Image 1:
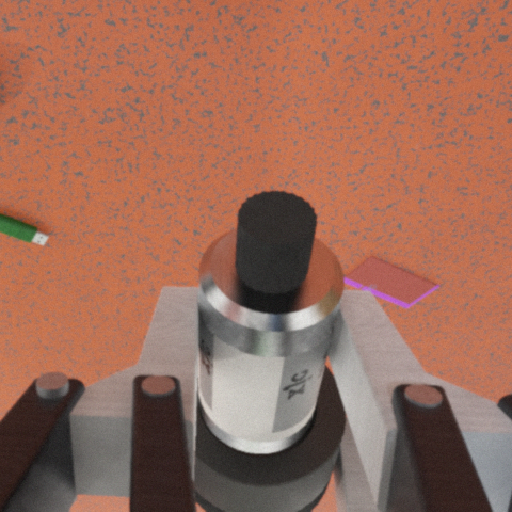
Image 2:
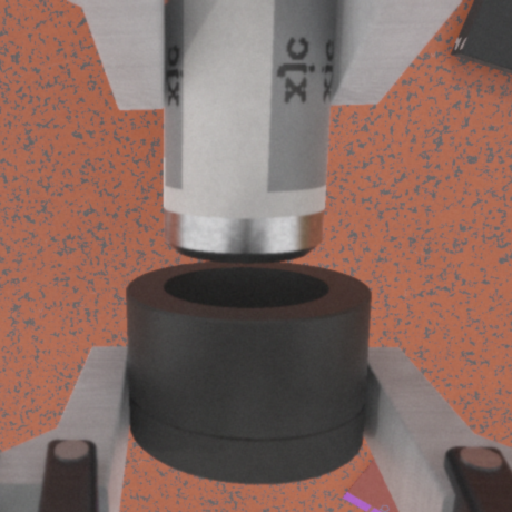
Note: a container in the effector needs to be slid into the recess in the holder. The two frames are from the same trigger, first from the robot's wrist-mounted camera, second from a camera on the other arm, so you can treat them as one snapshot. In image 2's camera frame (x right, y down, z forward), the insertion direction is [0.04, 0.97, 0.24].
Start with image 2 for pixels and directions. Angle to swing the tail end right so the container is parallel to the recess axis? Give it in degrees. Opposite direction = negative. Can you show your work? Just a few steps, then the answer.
Leading end at (241, 249)
30 mm back along its center line: (246, 58)
If it were straight, that would be at (243, 59)
The difference has a component of 3.4 px right
At about 6.63 px/mm, that's 3.4 / 6.63 = 0.5 mm
Its tail end leans asin(0.5 / 30) = 1° that way, so its leading end points left
Answer: -1
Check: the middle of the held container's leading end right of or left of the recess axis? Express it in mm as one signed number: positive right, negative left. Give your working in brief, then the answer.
Leading end at (241, 249), recess at (244, 285)
Gap along the axis ≈ 7.5 mm
Pushed straight in, it lands at (240, 293)
Its miss has a component of 3.4 px left
Scale that way ≈ 5.95 px/mm
Offset = 3.4 / 5.95 = 0.6 mm
Answer: -0.6
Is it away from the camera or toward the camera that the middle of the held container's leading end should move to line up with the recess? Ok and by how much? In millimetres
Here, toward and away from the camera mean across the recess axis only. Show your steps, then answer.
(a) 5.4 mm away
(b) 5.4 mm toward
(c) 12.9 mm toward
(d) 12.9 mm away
Image 2: leading end at (241, 249), recess at (244, 285)
Image 1: leading end at (254, 404), recess at (256, 401)
Let g be the gap along the axis, d the offset away from image 2's camera, and s the offset to the right in image 2
s ≈ -0.6 mm
In image 2 it looks 6.0 mm out along the axis: 0.97 g + 0.25 d = 6.0
In image 1 it looks -0.8 mm out along the axis: 0.51 g + 0.86 d + 0.02 s = -0.8
Solving: g = 7.6 mm, d = -5.4 mm
Answer: a
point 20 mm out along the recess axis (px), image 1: (261, 354)
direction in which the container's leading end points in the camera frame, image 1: [0.07, 0.69, 0.72]
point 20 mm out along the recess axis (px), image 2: (245, 170)
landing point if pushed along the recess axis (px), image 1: (253, 421)
